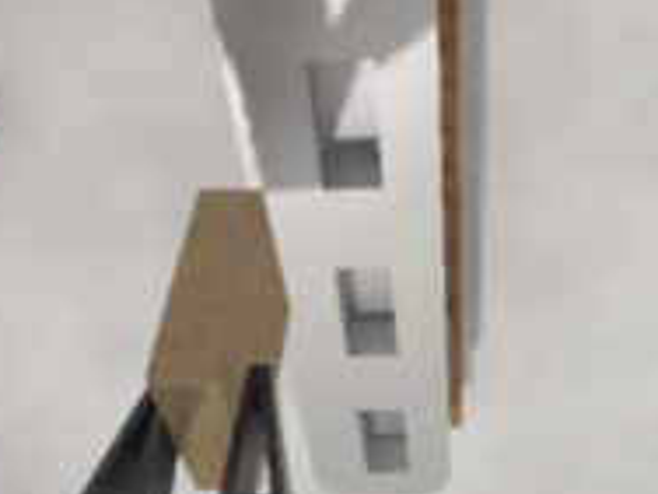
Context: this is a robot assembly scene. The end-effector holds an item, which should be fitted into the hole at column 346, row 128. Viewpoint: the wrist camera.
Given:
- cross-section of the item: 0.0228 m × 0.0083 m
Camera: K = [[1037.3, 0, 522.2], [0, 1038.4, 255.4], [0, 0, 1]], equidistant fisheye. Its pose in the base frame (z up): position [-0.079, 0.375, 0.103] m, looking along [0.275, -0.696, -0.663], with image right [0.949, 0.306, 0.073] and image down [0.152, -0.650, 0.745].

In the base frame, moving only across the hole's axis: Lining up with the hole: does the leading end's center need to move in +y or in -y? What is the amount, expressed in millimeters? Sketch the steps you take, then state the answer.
Move right ≈ 11.4 mm, along [1.00, 0.08, 0.00]
Move away from the camera ≈ -9.1 mm, along [0.08, -1.00, 0.00]
y: 11.4 × 0.08 + -9.1 × -1.0 = 10.0 mm
Final answer: 10.0 mm +y
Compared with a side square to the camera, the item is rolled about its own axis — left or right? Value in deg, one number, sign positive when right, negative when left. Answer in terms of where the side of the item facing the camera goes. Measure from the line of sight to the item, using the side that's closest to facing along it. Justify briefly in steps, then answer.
Across its leading end, its midline runs from [222, 249] to [274, 249]
Square to the camera, that would run from [221, 243] to [274, 256]
So it's rolled about 20° left
Final answer: -20
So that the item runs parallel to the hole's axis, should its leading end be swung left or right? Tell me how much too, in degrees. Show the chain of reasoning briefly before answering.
Leading end at [247, 249]
30 mm back along its center line: [205, 440]
If it were straight, that would be at [224, 444]
The difference has a component of 19.2 px left
At about 8.65 px/mm, that's 19.2 / 8.65 = 2.2 mm
Its rear end leans asin(2.2 / 30) = 4° that way, so its leading end points right
Final answer: 4° left
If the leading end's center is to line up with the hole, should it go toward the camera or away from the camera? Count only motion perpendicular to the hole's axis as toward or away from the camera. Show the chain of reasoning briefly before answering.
Leading end at [247, 249], hole at [346, 128]
Gap along the axis ≈ 15.8 mm
Pushed straight in, it lands at [260, 167]
Its miss has a component of 47.9 px away from the camera
Scale that way ≈ 5.28 px/mm
Offset = 47.9 / 5.28 = 9.1 mm
Final answer: Toward
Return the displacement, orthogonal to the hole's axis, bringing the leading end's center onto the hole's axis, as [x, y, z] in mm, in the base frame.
[10.7, 9.9, 0.0]
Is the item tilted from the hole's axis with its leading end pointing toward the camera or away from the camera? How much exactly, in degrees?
1° away
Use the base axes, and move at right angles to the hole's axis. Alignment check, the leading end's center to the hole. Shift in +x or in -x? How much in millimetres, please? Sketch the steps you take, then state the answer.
Move right ≈ 11.4 mm, along [1.00, 0.08, 0.00]
Move away from the camera ≈ -9.1 mm, along [0.08, -1.00, 0.00]
x: 11.4 × 1.0 + -9.1 × 0.08 = 10.7 mm
Final answer: 10.7 mm +x
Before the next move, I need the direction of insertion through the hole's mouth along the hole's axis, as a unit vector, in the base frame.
[0.00, 0.00, -1.00]
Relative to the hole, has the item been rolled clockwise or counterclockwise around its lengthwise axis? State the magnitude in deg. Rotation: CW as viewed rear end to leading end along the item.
2° counterclockwise
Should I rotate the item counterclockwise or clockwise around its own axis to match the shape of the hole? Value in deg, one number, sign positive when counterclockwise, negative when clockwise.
-2
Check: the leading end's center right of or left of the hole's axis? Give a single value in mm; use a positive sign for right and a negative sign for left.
-11.4
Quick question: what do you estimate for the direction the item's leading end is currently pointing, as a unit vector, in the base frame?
[0.07, -0.01, -1.00]
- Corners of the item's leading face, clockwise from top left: [205, 189], [260, 188], [287, 303], [237, 303]
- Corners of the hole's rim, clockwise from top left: [305, 62], [373, 59], [383, 188], [322, 190]
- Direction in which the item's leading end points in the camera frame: [0.00, -0.73, 0.69]
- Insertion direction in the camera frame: [-0.07, -0.74, 0.66]
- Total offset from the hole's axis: 14.6 mm
